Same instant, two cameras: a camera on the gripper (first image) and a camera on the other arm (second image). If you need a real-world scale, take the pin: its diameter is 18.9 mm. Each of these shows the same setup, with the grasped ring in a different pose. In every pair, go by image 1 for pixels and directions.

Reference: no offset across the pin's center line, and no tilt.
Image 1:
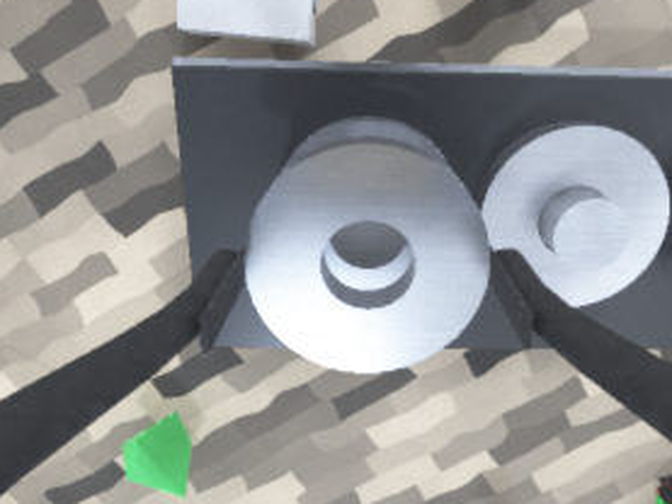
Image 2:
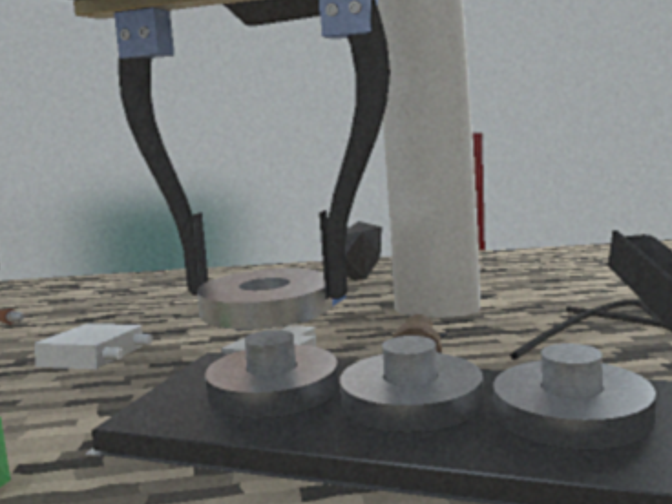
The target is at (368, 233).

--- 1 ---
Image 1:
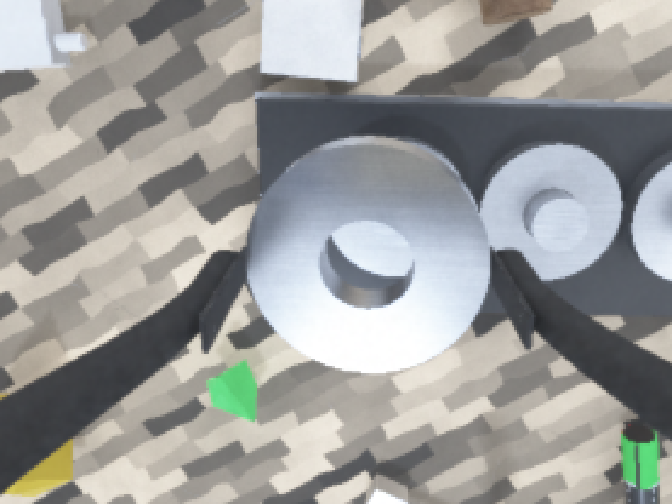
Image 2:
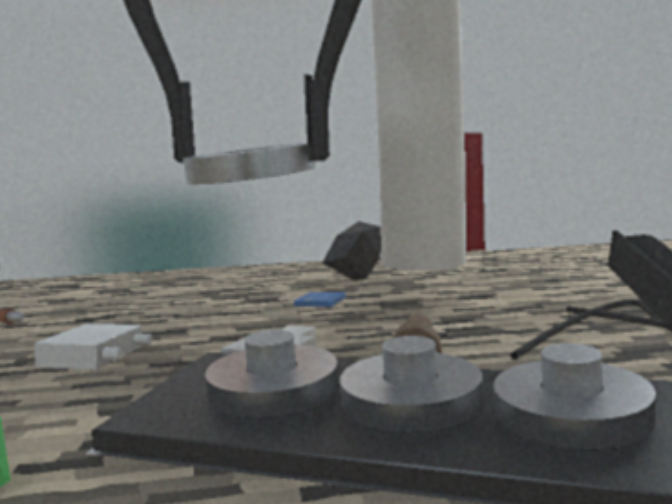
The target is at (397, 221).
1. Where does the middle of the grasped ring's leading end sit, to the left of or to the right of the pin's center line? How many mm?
7.4 mm left
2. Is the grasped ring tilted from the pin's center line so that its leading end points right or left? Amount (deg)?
3° right
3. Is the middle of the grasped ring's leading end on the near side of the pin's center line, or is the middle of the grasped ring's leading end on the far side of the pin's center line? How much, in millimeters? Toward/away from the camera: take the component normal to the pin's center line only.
13.3 mm to the near side

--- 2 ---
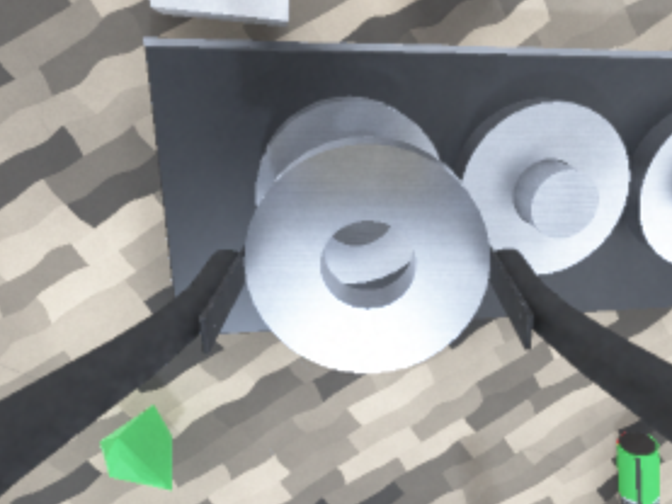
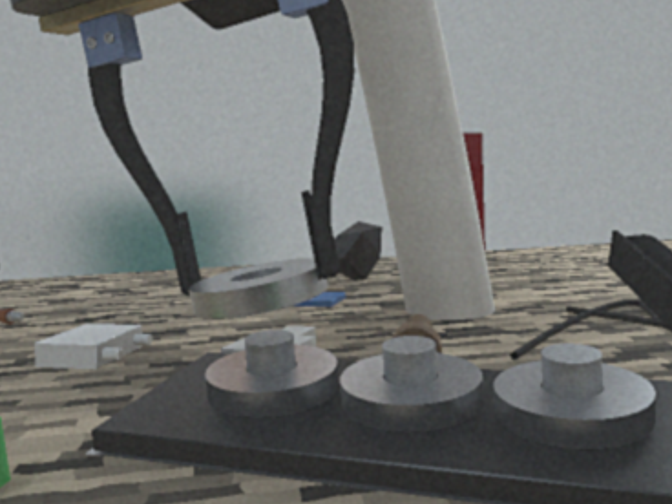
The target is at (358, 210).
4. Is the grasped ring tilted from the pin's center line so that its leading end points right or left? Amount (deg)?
7° right
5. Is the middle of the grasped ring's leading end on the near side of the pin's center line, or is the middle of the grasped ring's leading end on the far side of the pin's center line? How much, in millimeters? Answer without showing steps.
4.0 mm to the far side

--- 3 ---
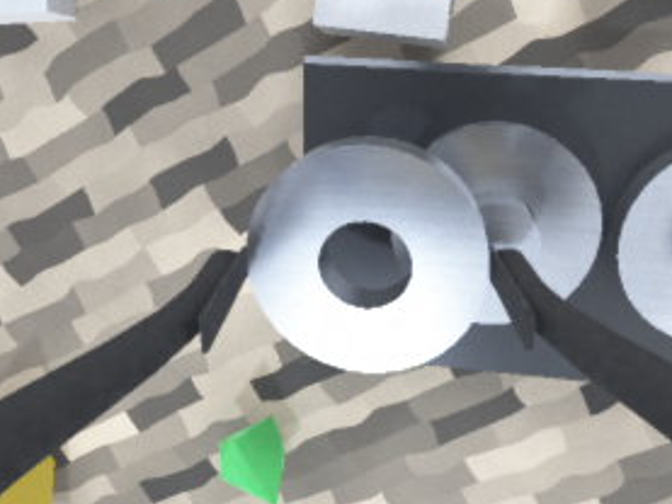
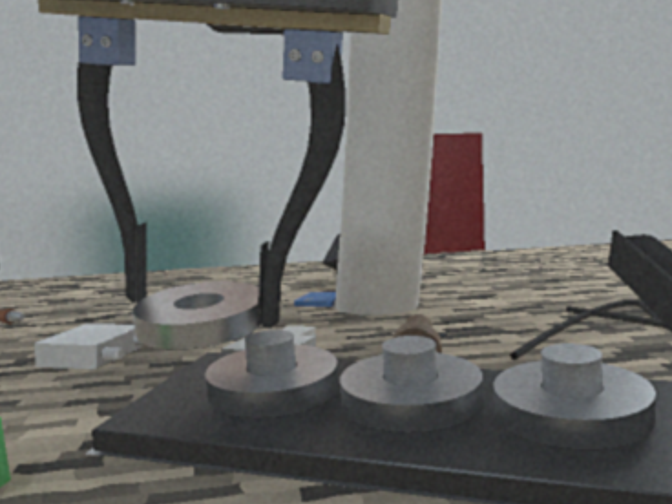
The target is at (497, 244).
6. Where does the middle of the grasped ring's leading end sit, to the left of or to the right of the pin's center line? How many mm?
27.5 mm left
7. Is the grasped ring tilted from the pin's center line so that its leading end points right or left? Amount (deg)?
1° left
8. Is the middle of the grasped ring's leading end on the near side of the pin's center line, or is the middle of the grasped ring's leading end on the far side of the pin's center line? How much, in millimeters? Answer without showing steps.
3.2 mm to the far side

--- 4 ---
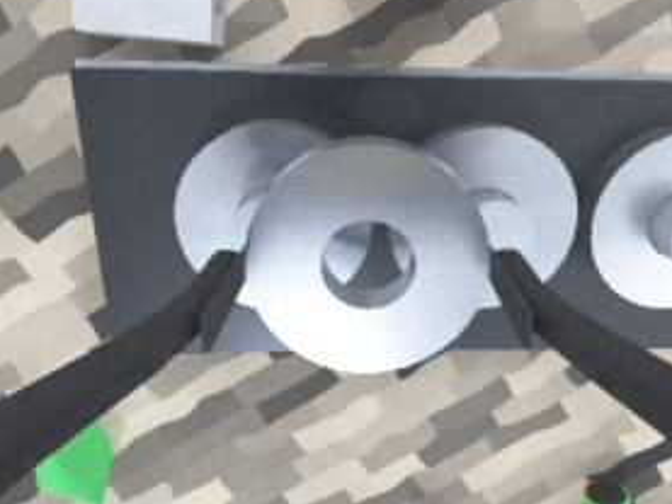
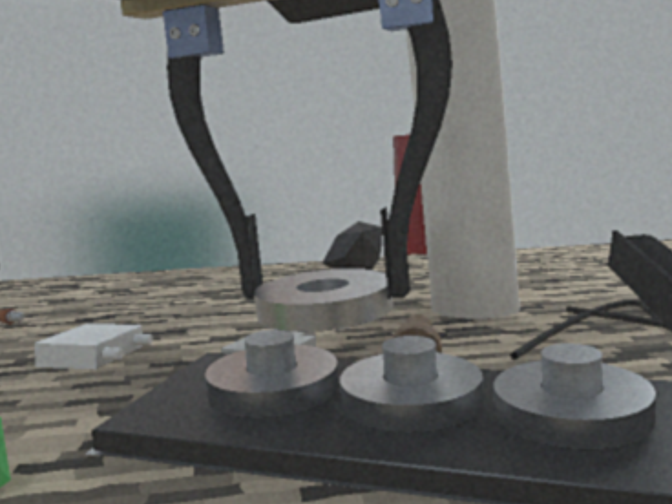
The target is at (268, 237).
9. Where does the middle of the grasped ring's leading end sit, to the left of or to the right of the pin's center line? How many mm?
22.9 mm right
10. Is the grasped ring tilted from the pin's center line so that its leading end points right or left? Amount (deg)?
2° right
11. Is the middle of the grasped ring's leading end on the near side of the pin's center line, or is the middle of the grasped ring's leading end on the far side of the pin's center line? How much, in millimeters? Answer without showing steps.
5.1 mm to the near side
